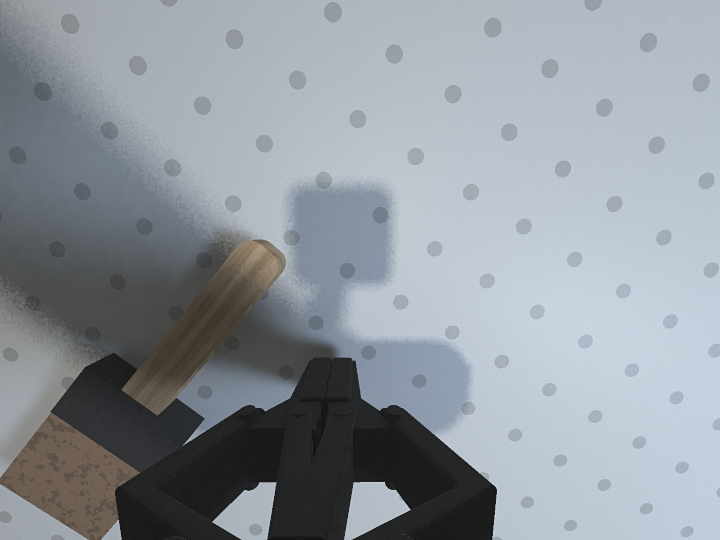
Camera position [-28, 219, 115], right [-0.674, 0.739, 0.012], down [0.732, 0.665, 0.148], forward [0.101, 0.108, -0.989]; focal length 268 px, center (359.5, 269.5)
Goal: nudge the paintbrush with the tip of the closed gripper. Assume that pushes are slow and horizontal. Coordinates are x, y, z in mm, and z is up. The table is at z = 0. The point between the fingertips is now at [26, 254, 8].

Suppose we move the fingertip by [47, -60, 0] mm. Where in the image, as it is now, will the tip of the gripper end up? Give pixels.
[152, 368]

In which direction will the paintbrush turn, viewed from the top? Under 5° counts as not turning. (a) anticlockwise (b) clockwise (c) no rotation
a

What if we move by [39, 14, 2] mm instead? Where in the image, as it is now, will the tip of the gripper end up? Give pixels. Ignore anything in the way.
[297, 461]

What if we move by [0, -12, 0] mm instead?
[310, 360]

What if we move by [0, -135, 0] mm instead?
[63, 156]

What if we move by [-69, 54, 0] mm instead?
[535, 344]

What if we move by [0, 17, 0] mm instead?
[362, 403]
